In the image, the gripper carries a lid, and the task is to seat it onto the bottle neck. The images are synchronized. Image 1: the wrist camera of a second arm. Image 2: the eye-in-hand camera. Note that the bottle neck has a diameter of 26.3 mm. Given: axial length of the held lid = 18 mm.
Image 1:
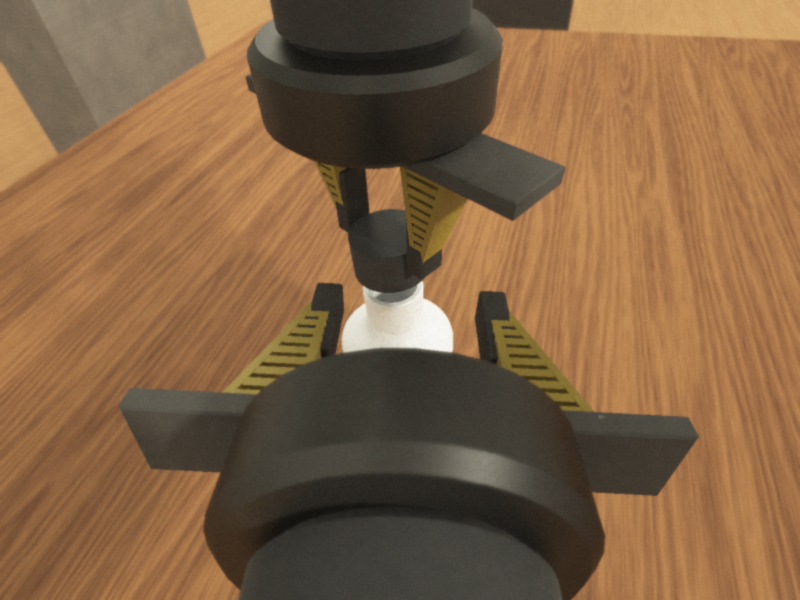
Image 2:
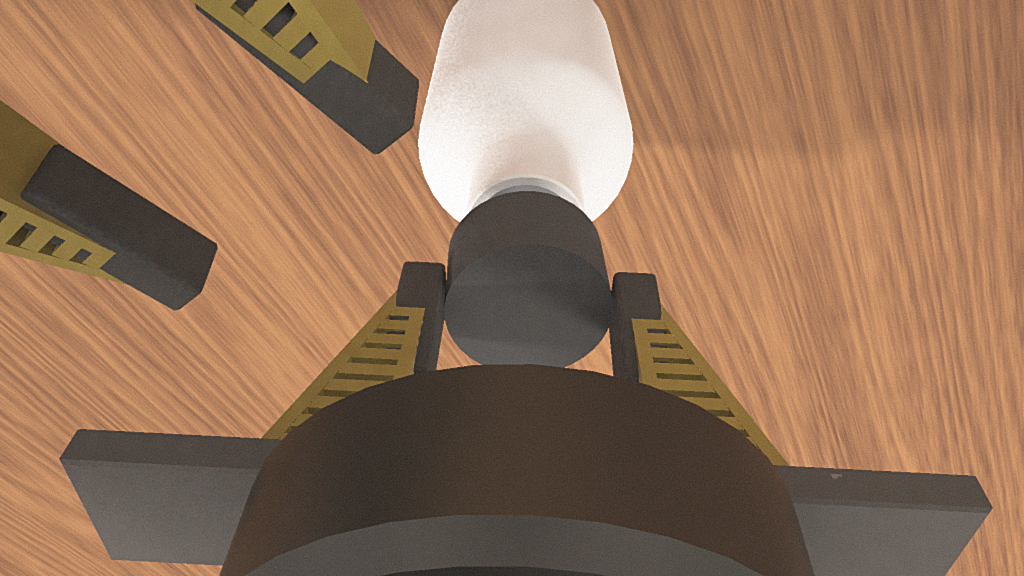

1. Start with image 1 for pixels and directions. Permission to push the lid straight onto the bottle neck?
Yes. It's lined up and straight, so slide it straight on.
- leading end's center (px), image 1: (392, 267)
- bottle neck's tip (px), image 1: (392, 285)
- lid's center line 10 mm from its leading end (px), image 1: (389, 248)
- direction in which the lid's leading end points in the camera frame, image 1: [0.08, 0.71, 0.70]
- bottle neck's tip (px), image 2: (525, 228)
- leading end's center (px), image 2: (525, 256)
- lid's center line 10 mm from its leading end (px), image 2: (526, 286)
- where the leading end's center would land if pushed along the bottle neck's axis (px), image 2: (525, 229)
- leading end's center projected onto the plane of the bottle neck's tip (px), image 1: (393, 284)
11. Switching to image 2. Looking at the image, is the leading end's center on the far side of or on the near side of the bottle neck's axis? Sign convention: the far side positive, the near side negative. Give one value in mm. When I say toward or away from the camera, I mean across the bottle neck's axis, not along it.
0
